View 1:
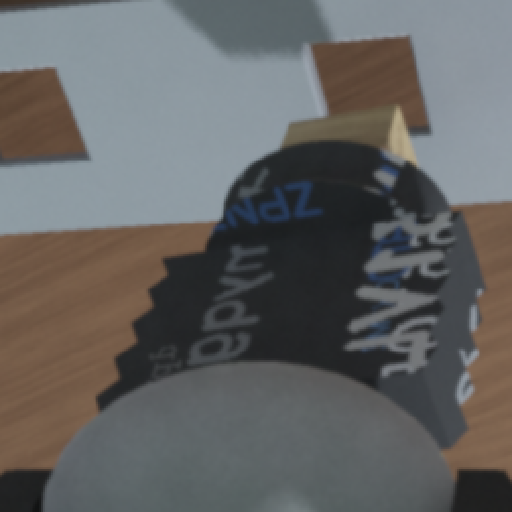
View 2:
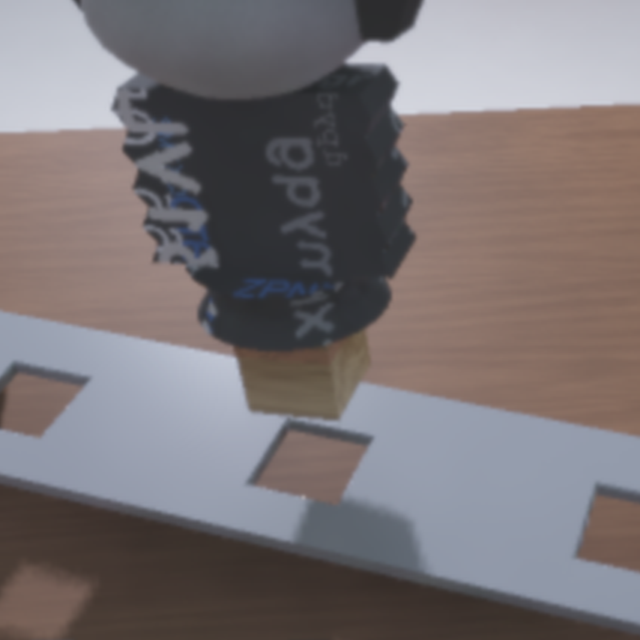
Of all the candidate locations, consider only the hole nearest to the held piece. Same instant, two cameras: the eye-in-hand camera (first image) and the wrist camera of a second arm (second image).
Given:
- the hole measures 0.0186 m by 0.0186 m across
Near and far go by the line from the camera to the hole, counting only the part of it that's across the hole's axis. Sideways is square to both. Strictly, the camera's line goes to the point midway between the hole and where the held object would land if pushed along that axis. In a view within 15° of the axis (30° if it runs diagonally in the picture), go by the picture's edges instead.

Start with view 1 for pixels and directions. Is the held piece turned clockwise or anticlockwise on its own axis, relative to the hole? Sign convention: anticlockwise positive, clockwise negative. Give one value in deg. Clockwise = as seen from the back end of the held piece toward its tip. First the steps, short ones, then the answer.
Across its tip, its midline runs from [311, 165] to [411, 148]
Matched to the hole, that would run from [310, 162] to [412, 150]
So it's rolled about 3° anticlockwise
Answer: 3
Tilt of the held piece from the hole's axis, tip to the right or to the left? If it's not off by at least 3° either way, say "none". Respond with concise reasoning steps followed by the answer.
Tip at [361, 156]
50 mm back along its center line: [298, 363]
If it were straight, that would be at [261, 345]
The difference has a component of 41.7 px to the right
At about 7.58 px/mm, that's 41.7 / 7.58 = 5.5 mm
Its back end leans asin(5.5 / 50) = 6° that way, so its tip points to the left
Answer: Left
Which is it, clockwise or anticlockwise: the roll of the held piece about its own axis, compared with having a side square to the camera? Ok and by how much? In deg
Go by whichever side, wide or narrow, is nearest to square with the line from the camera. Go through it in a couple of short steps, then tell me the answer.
Across its tip, its midline runs from [311, 165] to [411, 148]
Square to the camera, that would run from [309, 142] to [411, 171]
So it's rolled about 31° anticlockwise
Answer: 31° anticlockwise
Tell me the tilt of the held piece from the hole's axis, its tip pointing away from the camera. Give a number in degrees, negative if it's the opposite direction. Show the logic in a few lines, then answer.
Tip at [361, 156]
50 mm back along its center line: [298, 363]
If it were straight, that would be at [261, 345]
The difference has a component of 2.2 px further from the camera
At about 5.66 px/mm, that's 2.2 / 5.66 = 0.4 mm
Its back end leans asin(0.4 / 50) = 0° that way
Answer: 0
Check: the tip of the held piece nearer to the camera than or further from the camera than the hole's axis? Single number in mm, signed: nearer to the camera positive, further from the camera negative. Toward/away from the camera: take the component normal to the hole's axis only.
-4.1
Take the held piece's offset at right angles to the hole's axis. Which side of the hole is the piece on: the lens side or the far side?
the far side
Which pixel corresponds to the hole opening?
[367, 90]
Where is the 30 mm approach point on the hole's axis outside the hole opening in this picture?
[316, 179]
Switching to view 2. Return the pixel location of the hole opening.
[311, 459]
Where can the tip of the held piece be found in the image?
[311, 389]
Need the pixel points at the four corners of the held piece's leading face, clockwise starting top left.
[287, 360], [368, 367], [338, 421], [252, 412]
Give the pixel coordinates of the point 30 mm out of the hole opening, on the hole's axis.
[293, 340]
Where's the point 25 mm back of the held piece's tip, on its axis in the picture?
[290, 277]
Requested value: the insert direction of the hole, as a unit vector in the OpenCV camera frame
[0.00, 0.77, 0.64]
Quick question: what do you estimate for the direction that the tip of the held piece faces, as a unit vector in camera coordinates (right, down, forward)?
[0.06, 0.82, 0.56]
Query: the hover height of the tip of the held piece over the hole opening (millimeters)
13.0
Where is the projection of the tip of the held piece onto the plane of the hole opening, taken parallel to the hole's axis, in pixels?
[318, 438]
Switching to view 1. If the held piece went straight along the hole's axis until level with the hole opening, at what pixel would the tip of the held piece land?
[380, 119]
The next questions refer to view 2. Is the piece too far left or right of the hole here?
right
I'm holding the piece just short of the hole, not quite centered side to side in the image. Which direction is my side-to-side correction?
Leftward.
